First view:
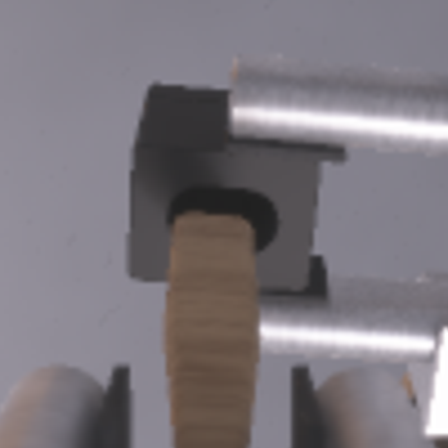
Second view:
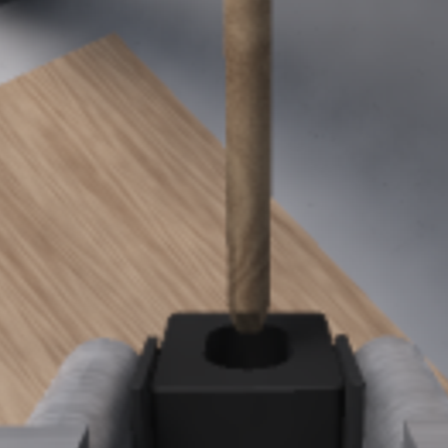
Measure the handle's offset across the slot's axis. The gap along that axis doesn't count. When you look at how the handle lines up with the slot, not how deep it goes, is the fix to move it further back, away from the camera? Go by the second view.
No
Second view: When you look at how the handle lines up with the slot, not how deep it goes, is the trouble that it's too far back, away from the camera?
Yes
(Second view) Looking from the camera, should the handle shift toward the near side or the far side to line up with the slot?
Near side
